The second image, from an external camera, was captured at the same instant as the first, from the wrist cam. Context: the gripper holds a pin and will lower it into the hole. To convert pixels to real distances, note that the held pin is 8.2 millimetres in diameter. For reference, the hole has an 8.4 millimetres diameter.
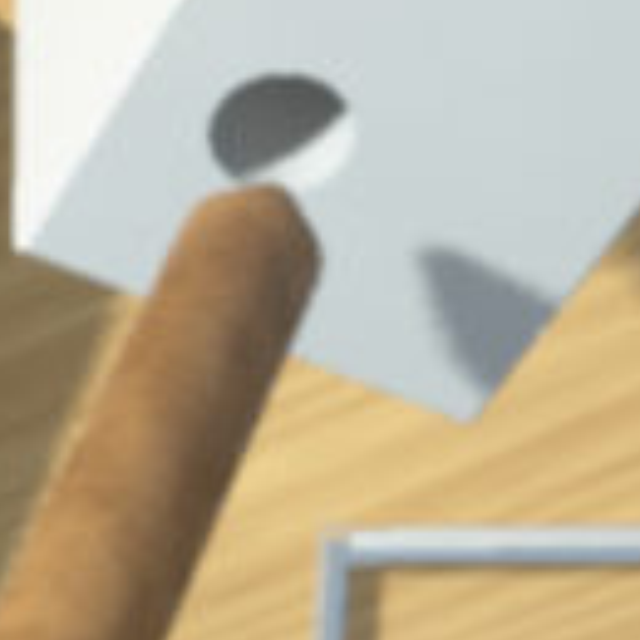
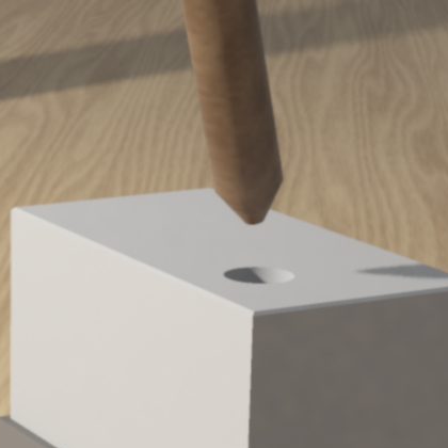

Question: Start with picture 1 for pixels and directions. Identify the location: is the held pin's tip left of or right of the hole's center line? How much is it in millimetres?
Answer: Left, 1 mm

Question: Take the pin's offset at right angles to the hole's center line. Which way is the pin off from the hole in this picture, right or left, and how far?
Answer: Left, 1 mm
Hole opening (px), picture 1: (281, 133)
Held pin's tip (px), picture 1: (274, 200)

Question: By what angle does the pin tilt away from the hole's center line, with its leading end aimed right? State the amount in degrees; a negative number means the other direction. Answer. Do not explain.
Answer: 18
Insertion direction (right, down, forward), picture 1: [0.00, -0.72, 0.70]
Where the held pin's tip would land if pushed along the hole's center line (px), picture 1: (268, 127)
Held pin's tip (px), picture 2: (254, 220)
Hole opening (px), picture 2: (258, 275)
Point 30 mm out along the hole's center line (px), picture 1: (309, 489)

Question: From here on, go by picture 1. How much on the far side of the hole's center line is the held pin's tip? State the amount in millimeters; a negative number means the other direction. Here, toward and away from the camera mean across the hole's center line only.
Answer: 0

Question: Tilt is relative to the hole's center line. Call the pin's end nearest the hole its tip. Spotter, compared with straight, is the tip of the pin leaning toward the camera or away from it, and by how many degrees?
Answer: Away from the camera, 3°
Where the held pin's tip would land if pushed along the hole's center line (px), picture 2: (252, 275)
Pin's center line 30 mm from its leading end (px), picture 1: (117, 548)
